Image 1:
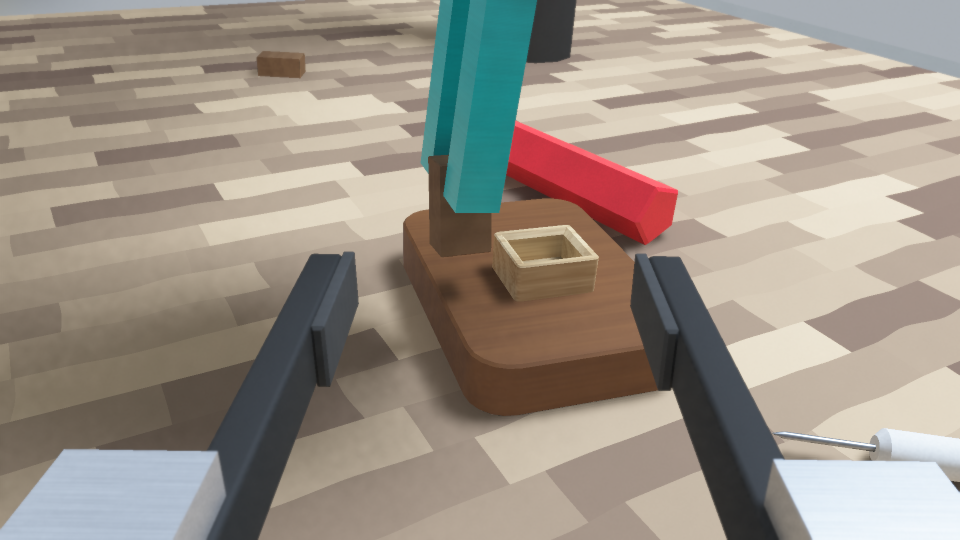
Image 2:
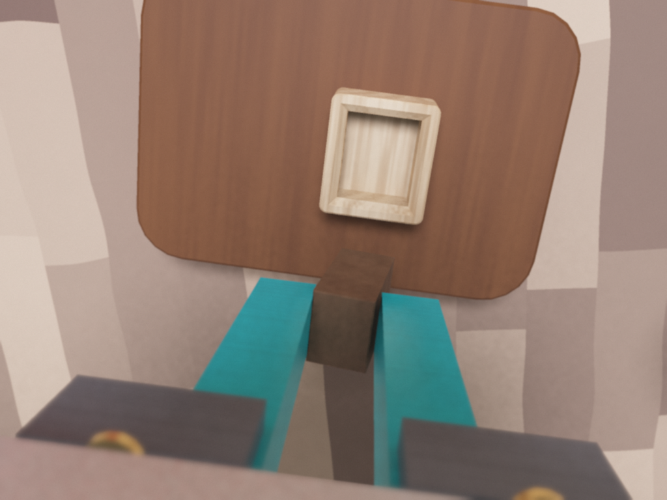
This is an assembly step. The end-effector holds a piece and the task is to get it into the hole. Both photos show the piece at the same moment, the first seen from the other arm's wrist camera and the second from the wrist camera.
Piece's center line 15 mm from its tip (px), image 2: (351, 310)
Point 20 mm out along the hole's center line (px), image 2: (377, 184)

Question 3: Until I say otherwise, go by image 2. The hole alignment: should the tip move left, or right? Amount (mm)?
1.6 mm right

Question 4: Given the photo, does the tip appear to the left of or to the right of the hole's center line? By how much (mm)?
1.6 mm left
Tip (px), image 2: (364, 283)
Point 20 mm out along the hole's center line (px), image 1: (552, 181)

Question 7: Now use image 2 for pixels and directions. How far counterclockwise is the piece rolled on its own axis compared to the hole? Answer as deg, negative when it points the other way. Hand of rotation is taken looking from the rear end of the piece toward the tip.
1
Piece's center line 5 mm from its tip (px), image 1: (459, 231)
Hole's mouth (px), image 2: (378, 161)
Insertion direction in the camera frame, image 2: [0.07, -0.33, 0.94]
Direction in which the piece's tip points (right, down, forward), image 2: [0.22, -0.30, 0.93]
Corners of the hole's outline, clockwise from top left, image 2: (347, 111), (422, 121), (408, 208), (336, 199)
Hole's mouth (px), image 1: (545, 244)
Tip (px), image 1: (460, 248)
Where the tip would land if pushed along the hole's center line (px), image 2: (364, 279)

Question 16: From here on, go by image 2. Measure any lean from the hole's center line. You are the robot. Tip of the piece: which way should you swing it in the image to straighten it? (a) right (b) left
b

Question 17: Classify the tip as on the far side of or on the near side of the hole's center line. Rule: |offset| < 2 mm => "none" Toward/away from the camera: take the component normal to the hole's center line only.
Far side

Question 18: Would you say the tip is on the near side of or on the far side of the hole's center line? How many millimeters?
26.7 mm to the far side

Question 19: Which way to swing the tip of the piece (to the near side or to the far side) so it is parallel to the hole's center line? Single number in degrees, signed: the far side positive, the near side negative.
-1
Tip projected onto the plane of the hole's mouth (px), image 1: (459, 255)

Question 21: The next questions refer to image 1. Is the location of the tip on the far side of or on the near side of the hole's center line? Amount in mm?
10.5 mm to the near side

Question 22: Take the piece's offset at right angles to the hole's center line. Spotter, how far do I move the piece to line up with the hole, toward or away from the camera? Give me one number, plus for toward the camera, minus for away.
-10.5 mm

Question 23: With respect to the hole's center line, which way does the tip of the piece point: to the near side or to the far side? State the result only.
Near side

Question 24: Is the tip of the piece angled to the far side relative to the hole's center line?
No

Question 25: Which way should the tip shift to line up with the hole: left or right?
Right

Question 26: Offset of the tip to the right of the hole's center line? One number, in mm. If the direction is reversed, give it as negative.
-24.6
